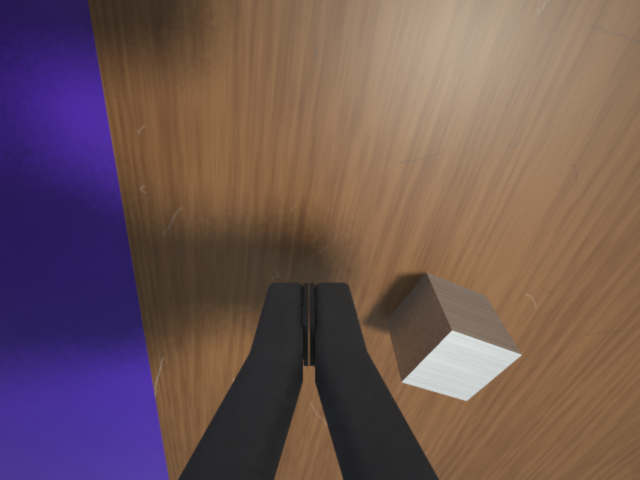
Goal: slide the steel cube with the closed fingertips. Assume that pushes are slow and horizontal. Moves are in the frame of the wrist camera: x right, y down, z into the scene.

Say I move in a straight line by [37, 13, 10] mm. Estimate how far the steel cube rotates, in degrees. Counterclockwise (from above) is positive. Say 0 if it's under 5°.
0

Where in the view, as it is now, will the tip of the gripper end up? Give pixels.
[429, 340]

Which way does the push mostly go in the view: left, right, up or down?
right
